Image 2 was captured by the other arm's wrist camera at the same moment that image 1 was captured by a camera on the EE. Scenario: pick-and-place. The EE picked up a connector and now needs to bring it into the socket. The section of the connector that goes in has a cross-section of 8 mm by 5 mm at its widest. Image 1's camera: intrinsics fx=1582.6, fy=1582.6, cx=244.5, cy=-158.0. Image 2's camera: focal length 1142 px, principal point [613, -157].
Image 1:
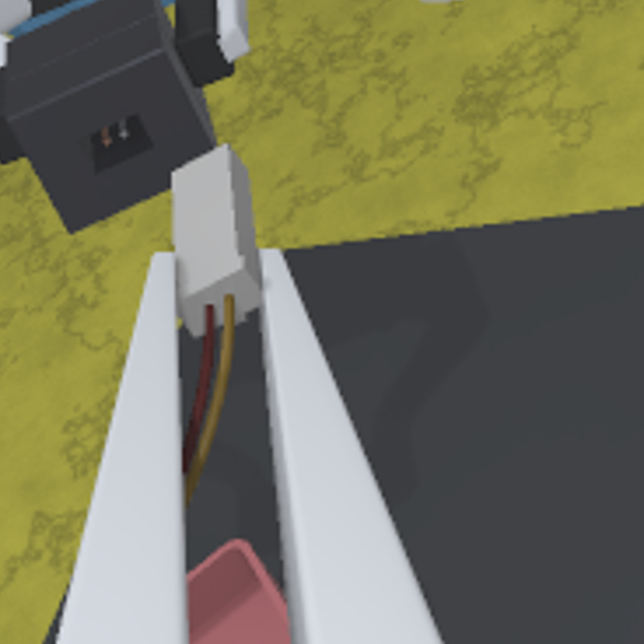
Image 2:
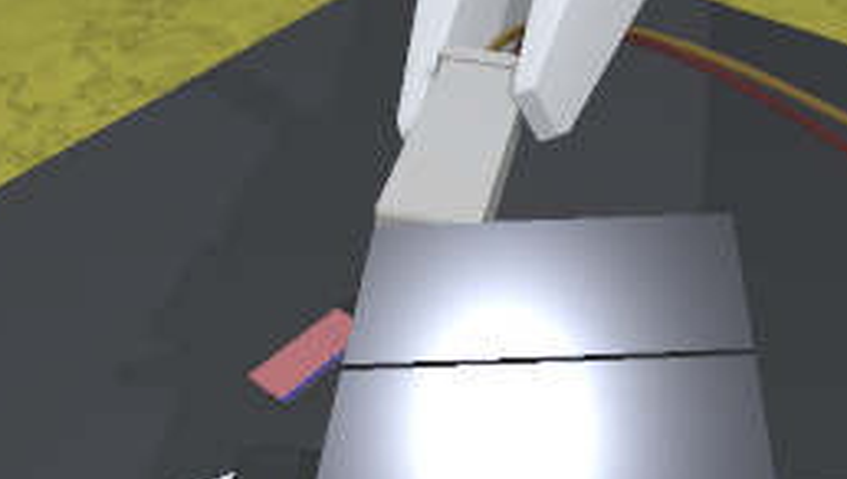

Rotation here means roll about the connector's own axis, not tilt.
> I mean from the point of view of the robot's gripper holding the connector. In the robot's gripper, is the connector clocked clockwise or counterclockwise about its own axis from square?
Counterclockwise
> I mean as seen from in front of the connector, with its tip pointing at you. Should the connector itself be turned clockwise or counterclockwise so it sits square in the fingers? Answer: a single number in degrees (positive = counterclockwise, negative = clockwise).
31
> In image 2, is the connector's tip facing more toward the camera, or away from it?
Toward
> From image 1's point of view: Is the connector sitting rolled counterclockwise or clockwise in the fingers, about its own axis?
Counterclockwise
